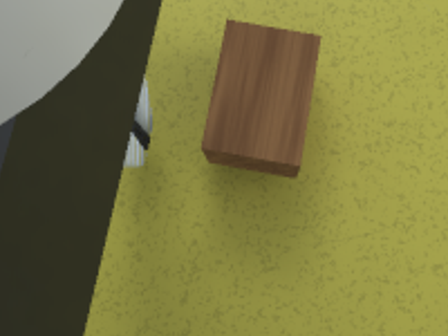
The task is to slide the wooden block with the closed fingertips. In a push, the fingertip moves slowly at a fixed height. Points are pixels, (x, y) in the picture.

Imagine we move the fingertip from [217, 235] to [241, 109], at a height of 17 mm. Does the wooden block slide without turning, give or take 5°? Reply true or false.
false
